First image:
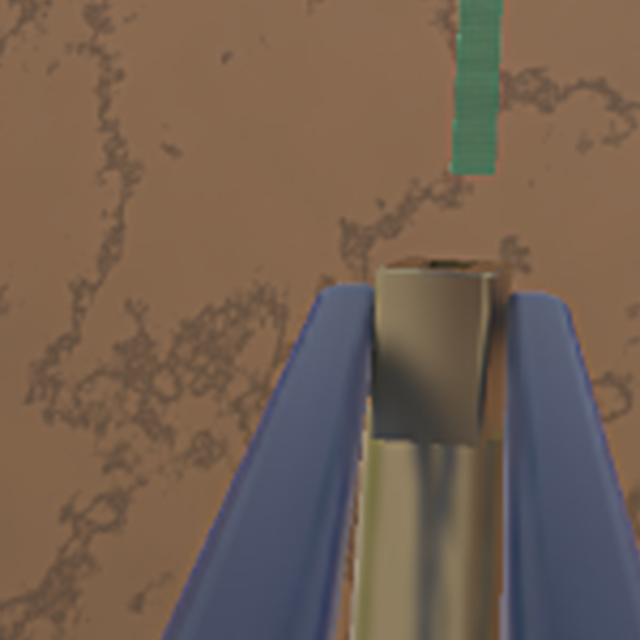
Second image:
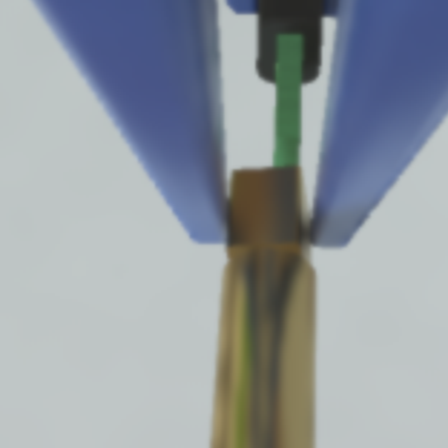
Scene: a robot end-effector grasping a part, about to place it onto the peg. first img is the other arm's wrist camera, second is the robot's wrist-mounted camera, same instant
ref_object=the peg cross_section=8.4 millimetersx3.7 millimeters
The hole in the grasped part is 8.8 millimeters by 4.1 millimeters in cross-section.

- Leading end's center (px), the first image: (447, 264)
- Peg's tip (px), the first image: (473, 171)
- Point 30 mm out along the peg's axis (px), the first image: (455, 550)
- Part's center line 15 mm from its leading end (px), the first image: (436, 455)
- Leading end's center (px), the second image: (272, 199)
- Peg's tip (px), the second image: (286, 156)
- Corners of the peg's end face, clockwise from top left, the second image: (274, 136), (301, 137), (298, 176), (272, 175)
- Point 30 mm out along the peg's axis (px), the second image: (282, 341)
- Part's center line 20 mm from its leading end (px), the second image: (267, 323)
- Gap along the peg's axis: 0.8 cm
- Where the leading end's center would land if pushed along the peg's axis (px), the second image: (274, 156)
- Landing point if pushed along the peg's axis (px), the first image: (452, 170)
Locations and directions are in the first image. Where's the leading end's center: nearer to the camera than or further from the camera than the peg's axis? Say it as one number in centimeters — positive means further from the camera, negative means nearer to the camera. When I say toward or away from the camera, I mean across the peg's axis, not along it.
0.0
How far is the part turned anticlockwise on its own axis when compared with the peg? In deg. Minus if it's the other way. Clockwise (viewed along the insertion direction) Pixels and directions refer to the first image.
9
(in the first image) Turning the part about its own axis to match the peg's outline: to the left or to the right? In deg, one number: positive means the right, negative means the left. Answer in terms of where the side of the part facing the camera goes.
9
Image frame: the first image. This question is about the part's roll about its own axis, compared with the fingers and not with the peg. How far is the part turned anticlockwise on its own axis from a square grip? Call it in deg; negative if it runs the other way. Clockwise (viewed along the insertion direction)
9
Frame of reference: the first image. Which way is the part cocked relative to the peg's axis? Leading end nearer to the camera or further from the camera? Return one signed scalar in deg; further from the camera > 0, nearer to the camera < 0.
1
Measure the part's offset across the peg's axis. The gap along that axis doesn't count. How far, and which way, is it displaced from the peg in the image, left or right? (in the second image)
2 mm left
